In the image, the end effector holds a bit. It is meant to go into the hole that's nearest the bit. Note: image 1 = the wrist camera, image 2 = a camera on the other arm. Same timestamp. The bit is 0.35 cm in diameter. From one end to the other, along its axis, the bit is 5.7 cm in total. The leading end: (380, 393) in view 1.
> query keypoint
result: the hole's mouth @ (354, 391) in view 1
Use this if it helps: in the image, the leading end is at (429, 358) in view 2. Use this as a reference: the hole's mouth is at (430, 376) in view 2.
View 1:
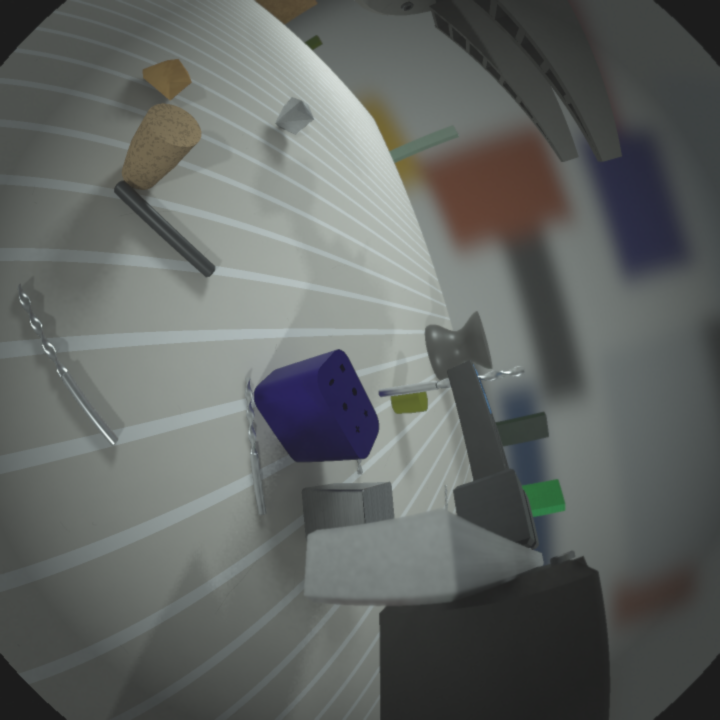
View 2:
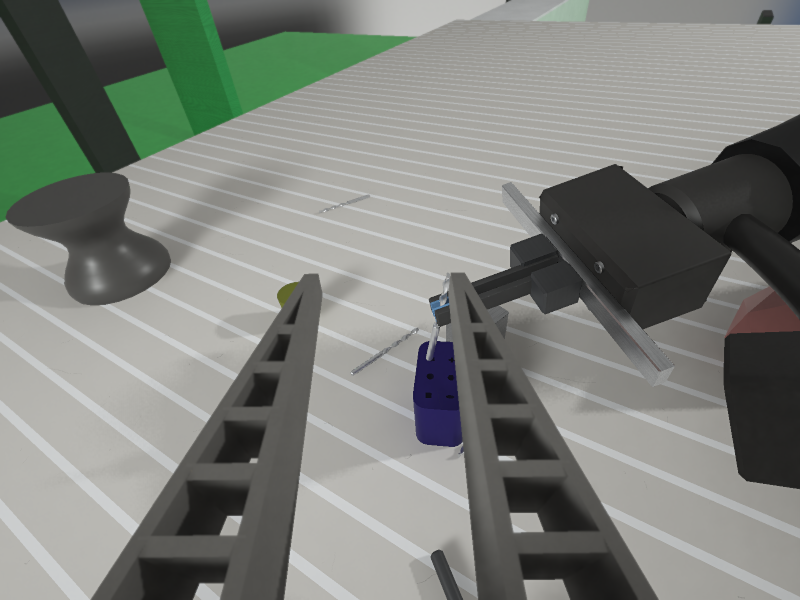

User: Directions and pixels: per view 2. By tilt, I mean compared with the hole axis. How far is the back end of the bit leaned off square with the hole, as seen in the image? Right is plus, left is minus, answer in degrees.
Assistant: 9°

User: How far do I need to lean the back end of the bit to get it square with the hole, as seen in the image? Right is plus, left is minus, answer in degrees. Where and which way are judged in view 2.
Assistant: -9°

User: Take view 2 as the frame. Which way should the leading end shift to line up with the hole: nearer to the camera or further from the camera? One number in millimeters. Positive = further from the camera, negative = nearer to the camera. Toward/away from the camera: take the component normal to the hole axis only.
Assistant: -3.5

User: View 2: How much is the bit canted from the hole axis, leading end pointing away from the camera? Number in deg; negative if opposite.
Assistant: 2
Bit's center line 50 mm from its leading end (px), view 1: (504, 373)
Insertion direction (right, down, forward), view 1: [-0.85, 0.24, 0.47]
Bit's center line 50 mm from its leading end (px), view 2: (445, 287)
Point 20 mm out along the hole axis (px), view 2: (429, 351)
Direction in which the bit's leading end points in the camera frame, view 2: [-0.09, 0.70, 0.71]
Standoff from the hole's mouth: 10.3 mm
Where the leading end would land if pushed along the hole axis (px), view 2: (429, 370)
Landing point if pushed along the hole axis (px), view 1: (358, 397)
